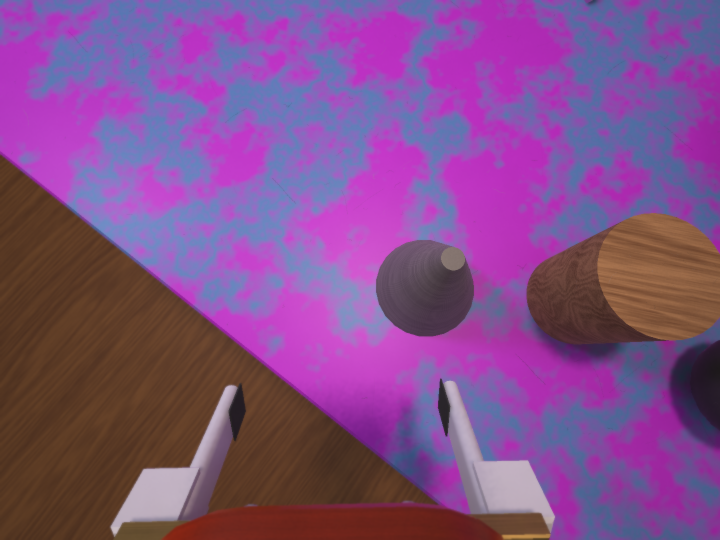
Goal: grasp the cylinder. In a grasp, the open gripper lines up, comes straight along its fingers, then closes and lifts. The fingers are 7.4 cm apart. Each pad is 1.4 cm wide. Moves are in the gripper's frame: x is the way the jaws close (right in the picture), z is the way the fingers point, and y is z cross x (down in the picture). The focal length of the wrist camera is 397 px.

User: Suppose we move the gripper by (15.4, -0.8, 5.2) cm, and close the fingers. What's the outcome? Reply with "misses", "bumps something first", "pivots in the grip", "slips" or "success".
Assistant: success

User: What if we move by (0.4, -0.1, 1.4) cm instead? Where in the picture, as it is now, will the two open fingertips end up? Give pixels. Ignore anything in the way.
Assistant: (260, 372) and (441, 368)

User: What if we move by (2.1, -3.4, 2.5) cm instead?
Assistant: (301, 286) and (484, 283)

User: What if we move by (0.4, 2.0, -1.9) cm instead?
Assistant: (248, 478) and (456, 473)

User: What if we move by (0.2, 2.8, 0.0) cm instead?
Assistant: (258, 451) and (439, 447)

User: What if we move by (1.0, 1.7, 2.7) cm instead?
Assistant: (284, 385) and (445, 381)

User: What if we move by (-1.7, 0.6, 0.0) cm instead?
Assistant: (200, 409) and (392, 405)

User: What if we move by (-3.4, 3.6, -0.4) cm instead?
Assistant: (169, 474) and (352, 470)
